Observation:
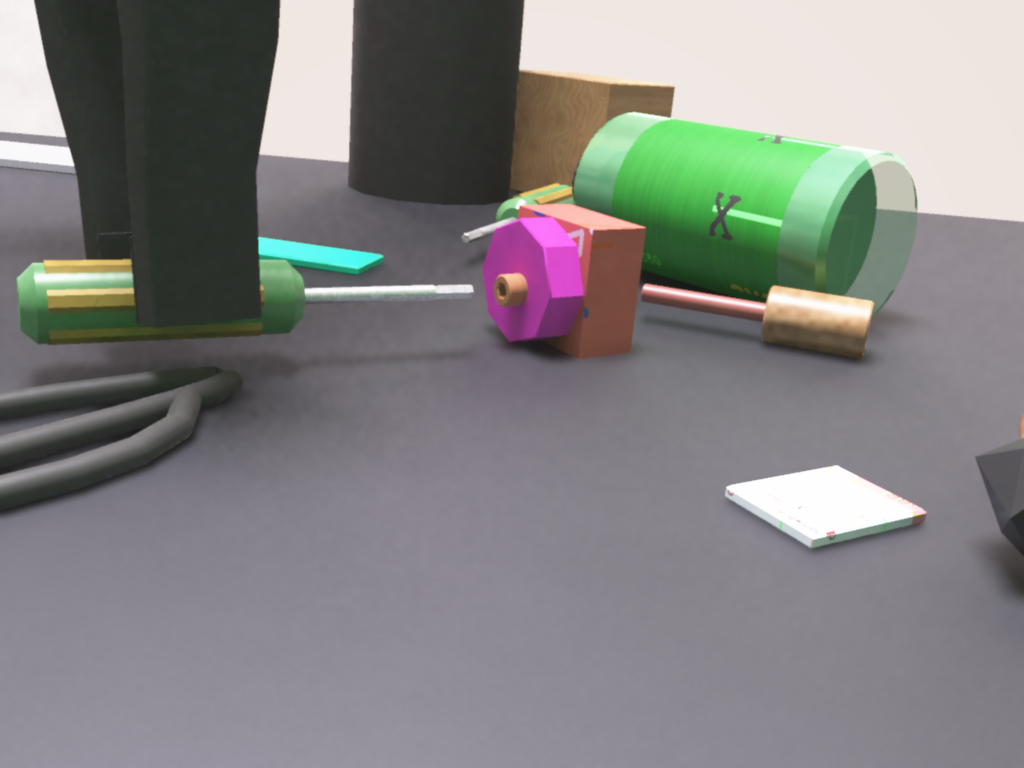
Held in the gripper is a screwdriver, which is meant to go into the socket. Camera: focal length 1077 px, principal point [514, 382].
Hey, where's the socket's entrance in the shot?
[501, 290]
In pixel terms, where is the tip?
[471, 291]
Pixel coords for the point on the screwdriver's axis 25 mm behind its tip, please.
[373, 294]
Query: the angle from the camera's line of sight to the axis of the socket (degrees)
58
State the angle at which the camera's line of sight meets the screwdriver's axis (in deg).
66
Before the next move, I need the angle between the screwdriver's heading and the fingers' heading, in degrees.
88
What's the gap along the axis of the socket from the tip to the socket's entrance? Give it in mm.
10.2 mm
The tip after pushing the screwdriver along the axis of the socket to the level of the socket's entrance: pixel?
[506, 289]
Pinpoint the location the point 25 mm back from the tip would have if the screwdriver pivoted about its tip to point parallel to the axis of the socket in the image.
[378, 297]
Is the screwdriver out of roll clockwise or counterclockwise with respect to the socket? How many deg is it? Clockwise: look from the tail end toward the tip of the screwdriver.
Unclear from this view: somewhere between 3° counterclockwise and 34° counterclockwise. A closer look or another angle would help.
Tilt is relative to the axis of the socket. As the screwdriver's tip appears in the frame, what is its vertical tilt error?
Tip tilted down
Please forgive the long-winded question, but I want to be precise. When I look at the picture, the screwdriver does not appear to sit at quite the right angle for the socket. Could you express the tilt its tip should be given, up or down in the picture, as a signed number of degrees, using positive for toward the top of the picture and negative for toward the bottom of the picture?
+2°
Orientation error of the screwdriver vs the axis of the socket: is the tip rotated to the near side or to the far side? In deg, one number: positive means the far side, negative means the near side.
-7
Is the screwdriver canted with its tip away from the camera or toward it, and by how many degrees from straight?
Tip toward the camera, 7°
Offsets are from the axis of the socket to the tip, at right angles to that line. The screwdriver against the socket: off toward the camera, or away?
toward the camera
